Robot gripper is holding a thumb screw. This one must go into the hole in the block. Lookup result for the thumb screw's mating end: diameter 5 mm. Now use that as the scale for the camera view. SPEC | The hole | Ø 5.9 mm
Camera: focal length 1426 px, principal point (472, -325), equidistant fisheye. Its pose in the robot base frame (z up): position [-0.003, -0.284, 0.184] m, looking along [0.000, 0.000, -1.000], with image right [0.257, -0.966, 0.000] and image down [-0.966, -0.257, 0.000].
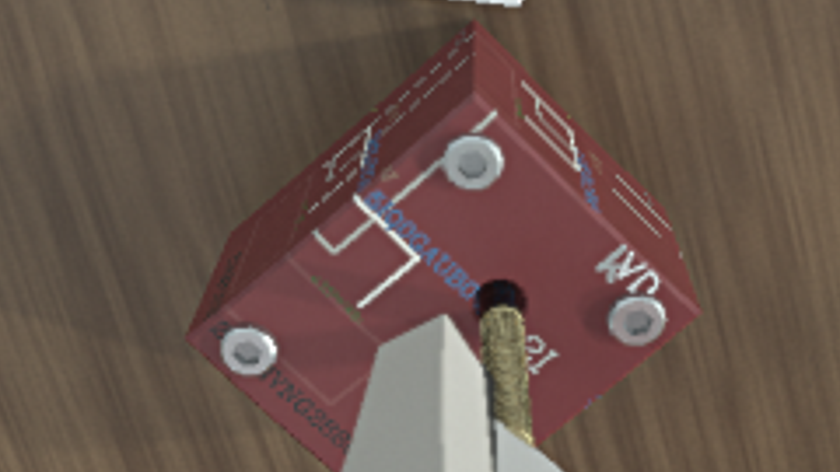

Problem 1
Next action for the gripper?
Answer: Shift the thumb screw 3 mm towards the camera. Then guide it straight in.

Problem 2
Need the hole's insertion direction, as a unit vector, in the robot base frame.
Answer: [0.00, 0.00, -1.00]

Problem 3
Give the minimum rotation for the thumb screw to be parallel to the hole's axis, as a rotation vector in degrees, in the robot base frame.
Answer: [0, 0, 0]

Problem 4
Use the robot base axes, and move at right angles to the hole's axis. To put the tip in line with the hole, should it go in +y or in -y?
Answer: +y
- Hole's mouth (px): (498, 303)
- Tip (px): (502, 324)
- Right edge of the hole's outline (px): (524, 302)
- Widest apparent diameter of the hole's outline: 52 px
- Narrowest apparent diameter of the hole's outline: 45 px
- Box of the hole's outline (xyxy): [473, 280, 524, 326]
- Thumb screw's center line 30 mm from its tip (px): (508, 458)
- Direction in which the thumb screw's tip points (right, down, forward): [0.00, 0.00, 1.00]

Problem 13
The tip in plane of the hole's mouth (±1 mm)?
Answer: Yes
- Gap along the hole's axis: 0 mm
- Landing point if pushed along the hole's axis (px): (502, 323)
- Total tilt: 0 degrees
